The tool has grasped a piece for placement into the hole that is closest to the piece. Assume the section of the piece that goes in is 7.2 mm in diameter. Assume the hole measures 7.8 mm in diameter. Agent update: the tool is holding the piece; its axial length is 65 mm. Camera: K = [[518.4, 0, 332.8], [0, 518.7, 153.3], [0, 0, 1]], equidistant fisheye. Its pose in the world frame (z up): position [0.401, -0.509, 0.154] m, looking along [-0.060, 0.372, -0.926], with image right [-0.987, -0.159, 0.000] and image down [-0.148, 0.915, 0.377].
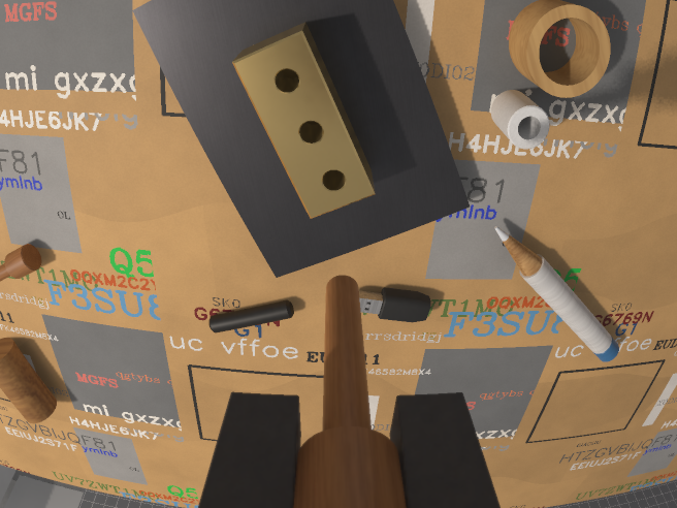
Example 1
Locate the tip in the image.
[342, 289]

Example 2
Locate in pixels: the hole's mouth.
[333, 180]

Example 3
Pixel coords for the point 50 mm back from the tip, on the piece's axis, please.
[347, 457]

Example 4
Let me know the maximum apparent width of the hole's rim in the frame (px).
23 px

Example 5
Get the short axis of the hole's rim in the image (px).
20 px

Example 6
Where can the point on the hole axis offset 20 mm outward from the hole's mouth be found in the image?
[333, 208]

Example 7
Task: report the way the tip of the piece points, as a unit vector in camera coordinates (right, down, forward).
[0.00, -0.24, 0.97]

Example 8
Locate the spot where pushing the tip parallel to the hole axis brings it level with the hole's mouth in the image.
[339, 165]

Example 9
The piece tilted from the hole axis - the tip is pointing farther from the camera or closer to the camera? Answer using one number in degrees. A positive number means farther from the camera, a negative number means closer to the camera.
8

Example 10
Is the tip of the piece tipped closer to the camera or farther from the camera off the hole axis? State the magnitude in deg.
farther, 8°

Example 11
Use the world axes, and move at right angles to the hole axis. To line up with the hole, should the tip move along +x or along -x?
+x

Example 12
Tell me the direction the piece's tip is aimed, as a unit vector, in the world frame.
[-0.02, 0.14, -0.99]

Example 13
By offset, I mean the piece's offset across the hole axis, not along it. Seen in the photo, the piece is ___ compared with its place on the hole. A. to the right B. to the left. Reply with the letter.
A

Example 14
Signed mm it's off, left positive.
-2 mm

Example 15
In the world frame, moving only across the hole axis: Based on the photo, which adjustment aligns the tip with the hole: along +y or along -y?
+y

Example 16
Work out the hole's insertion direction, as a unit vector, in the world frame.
[0.00, 0.00, -1.00]

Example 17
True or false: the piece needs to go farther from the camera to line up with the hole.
True

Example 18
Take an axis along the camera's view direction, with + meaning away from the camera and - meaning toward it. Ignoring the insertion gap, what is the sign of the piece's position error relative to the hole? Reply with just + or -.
-

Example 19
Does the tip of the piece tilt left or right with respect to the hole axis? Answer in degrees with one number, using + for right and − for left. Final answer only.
0
